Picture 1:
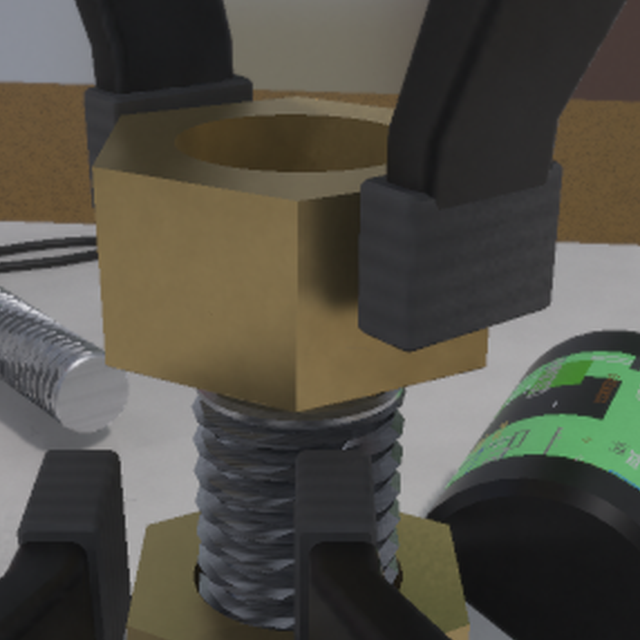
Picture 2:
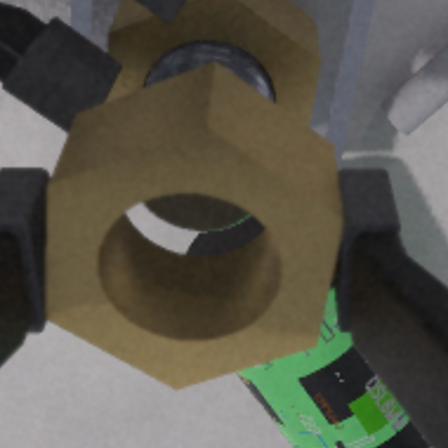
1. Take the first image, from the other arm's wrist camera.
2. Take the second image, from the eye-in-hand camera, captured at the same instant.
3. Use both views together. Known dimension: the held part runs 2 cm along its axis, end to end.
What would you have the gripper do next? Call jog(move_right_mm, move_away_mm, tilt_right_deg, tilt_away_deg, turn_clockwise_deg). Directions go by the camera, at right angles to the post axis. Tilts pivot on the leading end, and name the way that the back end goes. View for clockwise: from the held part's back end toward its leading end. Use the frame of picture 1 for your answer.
jog(0.3, -0.1, 0, 0, 0)
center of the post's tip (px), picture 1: (299, 371)
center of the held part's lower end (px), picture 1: (296, 328)
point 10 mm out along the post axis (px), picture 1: (299, 285)
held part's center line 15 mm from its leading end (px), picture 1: (297, 193)
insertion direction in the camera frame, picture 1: [-0.02, 0.90, 0.45]
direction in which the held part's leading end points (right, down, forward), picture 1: [-0.02, 0.90, 0.45]
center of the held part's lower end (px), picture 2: (199, 190)
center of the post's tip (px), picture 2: (200, 174)
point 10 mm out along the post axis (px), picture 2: (195, 209)
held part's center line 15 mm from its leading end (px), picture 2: (193, 247)
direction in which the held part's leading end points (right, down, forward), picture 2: [-0.02, -0.51, 0.86]
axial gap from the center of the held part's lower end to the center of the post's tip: 5.0 mm
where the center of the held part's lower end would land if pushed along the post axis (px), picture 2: (201, 174)
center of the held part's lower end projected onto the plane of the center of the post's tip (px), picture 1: (296, 370)
